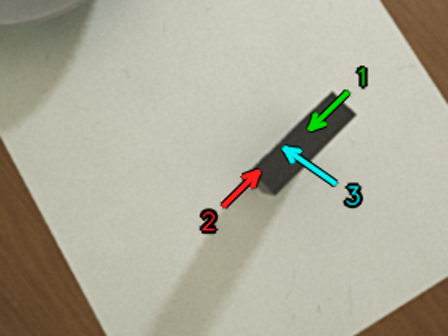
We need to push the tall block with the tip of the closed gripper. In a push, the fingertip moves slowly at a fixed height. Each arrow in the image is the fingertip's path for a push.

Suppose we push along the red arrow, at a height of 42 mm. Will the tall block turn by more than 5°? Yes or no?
No
